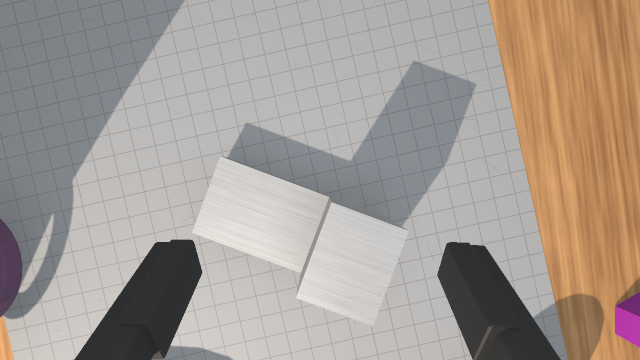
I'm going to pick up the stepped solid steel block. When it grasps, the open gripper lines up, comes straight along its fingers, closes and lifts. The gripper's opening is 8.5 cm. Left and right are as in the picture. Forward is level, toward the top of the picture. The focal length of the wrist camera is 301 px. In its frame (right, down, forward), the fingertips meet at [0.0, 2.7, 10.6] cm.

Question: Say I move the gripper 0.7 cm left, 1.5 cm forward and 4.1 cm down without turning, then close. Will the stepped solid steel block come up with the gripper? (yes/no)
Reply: no

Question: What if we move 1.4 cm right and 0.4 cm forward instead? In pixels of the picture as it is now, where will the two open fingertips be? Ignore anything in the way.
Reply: [238, 245] and [480, 247]

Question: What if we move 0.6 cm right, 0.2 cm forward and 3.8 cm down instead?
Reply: [242, 230] and [421, 232]
